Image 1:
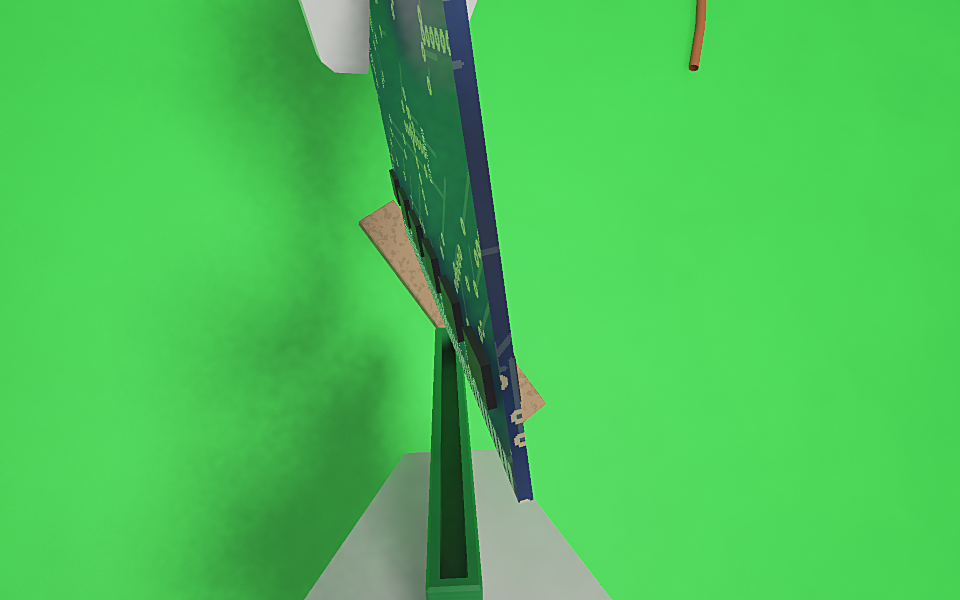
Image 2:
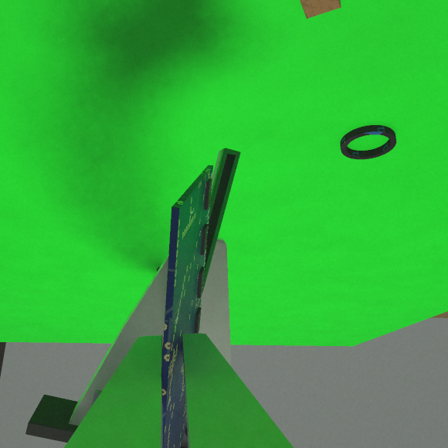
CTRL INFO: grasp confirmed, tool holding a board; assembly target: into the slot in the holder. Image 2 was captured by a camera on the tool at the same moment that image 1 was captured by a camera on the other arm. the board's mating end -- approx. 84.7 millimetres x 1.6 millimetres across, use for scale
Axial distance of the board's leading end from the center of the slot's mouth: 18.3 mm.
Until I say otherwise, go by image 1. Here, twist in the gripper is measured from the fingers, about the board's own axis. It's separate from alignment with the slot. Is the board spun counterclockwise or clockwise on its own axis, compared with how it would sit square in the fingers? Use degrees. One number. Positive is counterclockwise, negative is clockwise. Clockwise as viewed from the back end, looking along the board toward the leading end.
-5
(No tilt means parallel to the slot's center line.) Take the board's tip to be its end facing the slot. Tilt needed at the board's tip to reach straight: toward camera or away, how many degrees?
Toward, 12°
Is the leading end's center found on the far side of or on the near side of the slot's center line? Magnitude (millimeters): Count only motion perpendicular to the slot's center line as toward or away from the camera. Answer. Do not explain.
Near side, 4.5 mm
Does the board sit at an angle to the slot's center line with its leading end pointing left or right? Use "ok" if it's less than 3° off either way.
Right
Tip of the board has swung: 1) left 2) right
2
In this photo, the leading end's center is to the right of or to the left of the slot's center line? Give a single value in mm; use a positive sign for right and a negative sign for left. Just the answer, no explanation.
-0.2
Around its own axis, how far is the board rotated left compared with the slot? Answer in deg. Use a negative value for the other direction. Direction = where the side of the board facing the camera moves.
-10
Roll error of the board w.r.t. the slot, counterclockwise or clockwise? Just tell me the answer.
Counterclockwise
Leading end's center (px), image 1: (446, 318)
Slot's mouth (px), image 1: (449, 406)
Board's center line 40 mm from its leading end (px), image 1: (397, 61)
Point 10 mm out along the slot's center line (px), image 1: (448, 354)
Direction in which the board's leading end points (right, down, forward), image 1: [0.14, 0.87, 0.47]
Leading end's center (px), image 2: (200, 288)
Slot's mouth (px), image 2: (201, 264)
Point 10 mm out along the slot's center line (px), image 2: (203, 270)
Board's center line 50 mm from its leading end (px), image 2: (170, 371)
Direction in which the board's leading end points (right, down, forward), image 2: [0.11, -0.25, 0.96]
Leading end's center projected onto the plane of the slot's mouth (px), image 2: (198, 276)
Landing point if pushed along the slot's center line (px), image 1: (449, 418)
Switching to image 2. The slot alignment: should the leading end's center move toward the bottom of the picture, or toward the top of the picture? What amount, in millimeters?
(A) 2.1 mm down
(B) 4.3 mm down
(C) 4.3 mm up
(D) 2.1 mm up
C
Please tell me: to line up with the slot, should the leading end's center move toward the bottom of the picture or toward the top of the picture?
Up
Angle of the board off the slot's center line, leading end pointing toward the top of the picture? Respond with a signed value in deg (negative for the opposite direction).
9
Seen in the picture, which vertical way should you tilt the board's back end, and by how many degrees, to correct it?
Up, 9°
